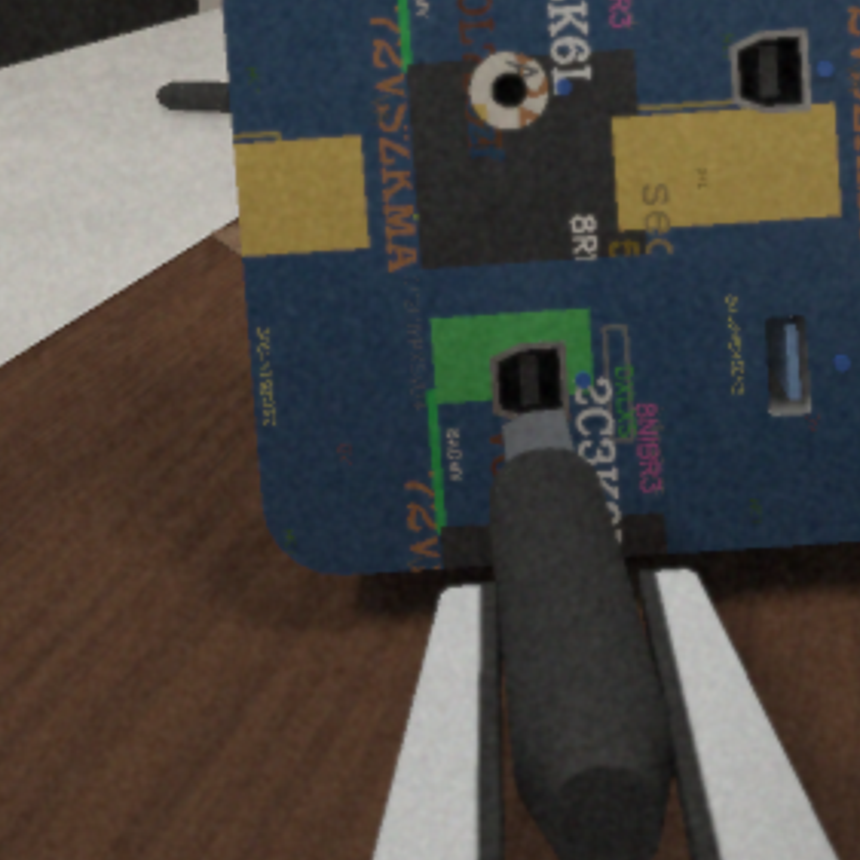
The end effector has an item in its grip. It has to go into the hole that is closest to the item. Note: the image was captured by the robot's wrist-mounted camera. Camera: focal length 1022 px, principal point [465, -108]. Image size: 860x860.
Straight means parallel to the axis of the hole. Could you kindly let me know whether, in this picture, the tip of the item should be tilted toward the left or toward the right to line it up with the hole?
The tip should be tilted toward the right.

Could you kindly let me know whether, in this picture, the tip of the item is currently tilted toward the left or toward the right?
The tip is tilted toward the left.

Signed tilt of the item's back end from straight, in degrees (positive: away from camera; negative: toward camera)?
-3°

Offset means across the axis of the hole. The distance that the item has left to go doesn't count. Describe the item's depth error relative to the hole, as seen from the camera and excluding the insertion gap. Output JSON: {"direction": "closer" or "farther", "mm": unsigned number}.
{"direction": "farther", "mm": 2.3}

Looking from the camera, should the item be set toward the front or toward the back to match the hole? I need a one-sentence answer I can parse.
It should be set toward the front.
